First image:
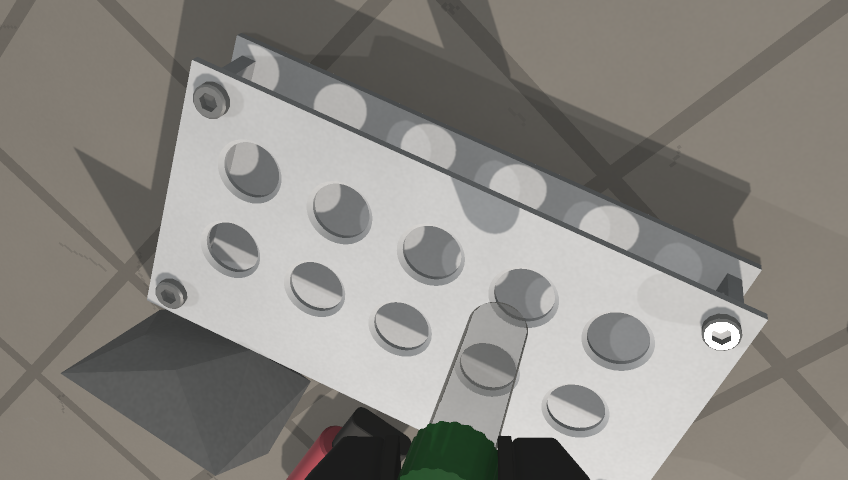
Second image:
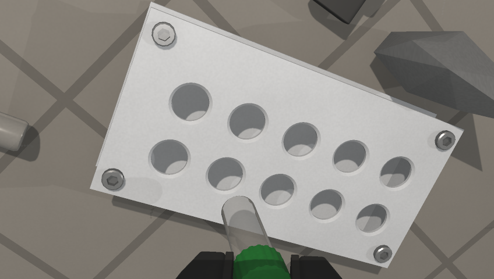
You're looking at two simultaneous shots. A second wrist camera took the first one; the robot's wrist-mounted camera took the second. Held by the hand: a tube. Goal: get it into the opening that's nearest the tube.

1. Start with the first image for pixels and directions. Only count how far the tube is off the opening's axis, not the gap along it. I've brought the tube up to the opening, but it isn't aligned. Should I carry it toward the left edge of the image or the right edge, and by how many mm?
The right edge, 2.4 mm
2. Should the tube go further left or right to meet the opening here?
right
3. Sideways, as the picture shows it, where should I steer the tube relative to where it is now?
Further right
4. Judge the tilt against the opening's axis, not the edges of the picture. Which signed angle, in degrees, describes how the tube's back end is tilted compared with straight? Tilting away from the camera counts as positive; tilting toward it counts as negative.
+2°
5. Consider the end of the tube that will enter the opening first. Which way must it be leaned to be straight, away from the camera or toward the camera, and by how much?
Away from the camera, 2°
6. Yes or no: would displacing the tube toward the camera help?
No
